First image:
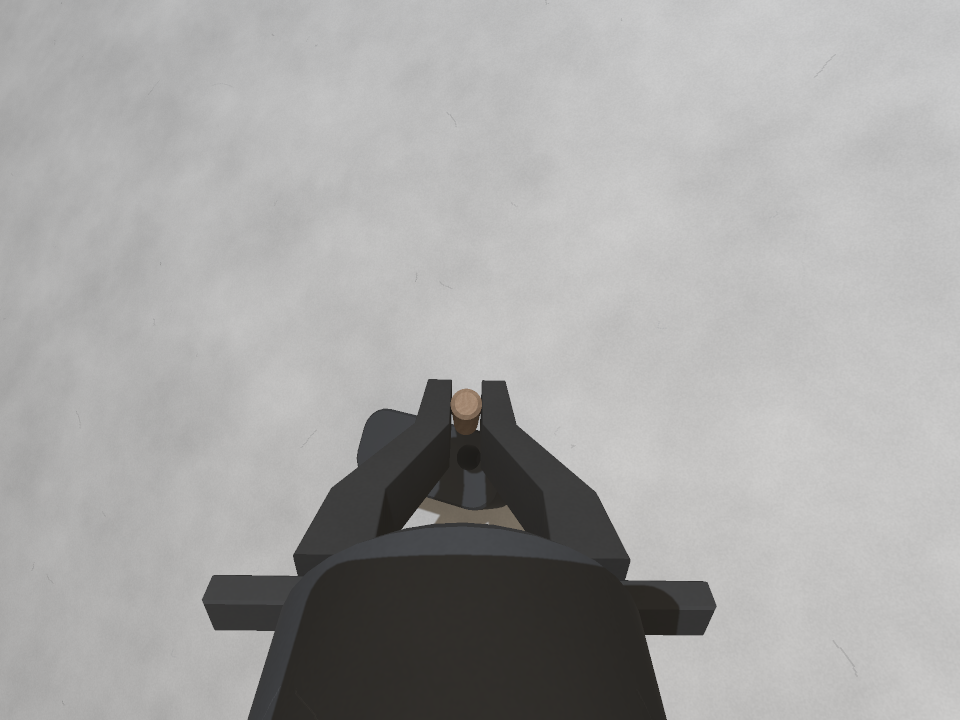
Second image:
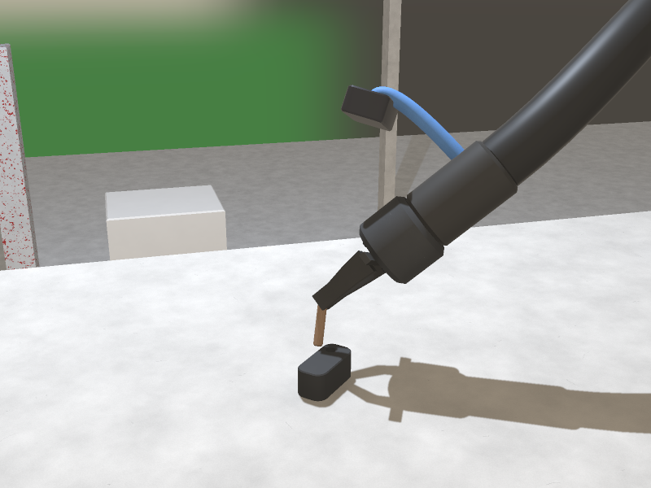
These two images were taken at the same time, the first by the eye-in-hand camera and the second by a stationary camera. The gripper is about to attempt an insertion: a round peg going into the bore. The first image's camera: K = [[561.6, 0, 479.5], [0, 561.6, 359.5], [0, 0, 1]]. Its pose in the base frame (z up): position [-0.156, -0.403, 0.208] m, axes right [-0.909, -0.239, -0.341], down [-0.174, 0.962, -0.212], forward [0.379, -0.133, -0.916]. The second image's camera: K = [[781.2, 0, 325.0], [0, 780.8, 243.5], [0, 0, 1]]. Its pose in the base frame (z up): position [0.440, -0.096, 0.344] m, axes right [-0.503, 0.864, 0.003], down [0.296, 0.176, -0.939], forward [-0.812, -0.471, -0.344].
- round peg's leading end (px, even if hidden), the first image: (465, 423)
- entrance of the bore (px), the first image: (468, 457)
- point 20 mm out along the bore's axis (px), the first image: (445, 453)
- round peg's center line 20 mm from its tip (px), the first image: (466, 416)
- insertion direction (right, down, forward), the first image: [0.34, 0.21, 0.92]
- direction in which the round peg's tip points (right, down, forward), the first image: [-0.03, 0.21, 0.98]
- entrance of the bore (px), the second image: (330, 349)
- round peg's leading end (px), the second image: (317, 345)
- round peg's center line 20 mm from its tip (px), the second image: (320, 323)
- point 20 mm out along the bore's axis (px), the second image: (330, 329)
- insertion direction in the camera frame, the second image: [0.00, 0.94, 0.34]
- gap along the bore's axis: 2.3 mm
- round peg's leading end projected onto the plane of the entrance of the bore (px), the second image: (317, 348)
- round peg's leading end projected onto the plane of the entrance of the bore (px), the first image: (468, 424)

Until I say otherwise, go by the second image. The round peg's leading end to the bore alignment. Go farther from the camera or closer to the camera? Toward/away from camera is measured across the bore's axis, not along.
closer

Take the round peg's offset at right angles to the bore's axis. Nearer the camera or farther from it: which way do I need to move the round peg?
Nearer the camera.

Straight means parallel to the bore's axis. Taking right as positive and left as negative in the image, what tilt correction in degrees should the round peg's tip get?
6.2°

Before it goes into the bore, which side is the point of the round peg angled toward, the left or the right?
It's angled toward the left.

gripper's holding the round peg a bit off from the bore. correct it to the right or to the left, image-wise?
to the right

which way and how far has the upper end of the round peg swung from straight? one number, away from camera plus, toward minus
+20.6°

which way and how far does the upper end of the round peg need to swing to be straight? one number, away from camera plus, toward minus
-20.6°
